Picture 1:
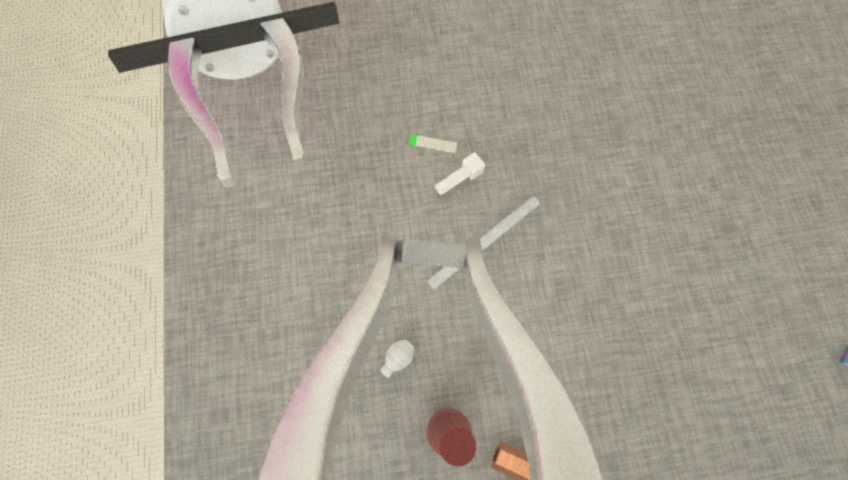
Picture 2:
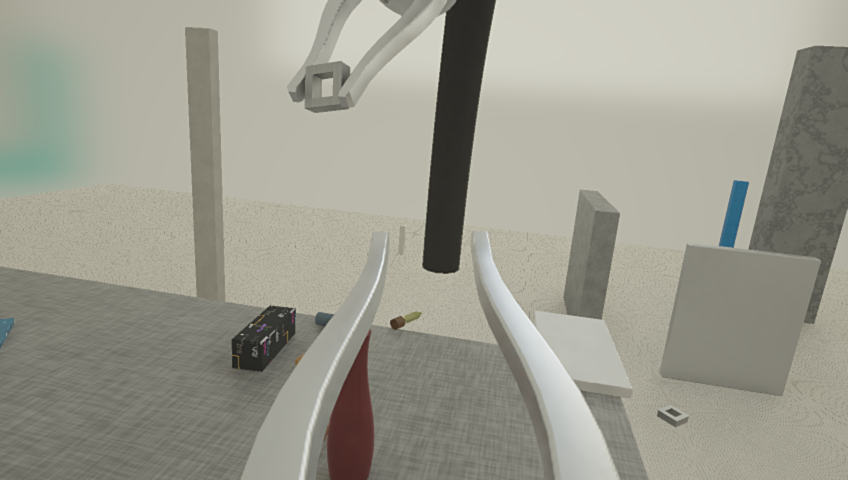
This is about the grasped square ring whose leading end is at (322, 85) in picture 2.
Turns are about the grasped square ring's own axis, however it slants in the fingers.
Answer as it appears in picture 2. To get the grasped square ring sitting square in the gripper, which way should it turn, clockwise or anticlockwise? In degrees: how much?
Clockwise, 9°
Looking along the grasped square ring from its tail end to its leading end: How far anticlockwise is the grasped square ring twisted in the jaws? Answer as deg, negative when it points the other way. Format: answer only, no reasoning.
-9
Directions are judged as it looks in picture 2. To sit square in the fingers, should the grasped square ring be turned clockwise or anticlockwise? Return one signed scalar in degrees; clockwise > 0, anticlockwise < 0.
+9
